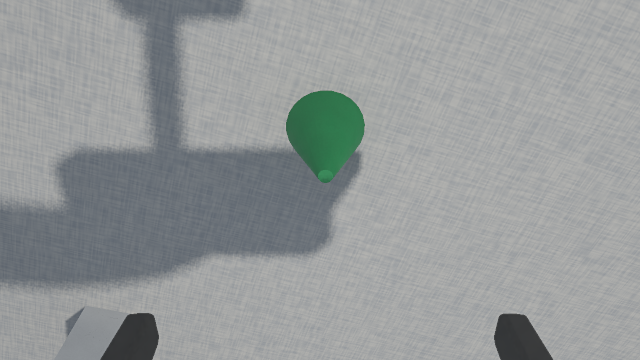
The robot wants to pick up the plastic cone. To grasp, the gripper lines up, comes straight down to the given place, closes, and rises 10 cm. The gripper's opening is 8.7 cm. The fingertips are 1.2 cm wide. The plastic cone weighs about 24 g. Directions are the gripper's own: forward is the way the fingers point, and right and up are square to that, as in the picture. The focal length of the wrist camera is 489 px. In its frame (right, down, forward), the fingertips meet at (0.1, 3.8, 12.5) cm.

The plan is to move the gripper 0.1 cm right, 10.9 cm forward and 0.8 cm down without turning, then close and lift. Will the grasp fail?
No.

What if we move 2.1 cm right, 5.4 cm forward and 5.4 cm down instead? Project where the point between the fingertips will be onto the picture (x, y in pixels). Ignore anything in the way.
(376, 322)

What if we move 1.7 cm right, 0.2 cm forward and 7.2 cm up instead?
(415, 40)
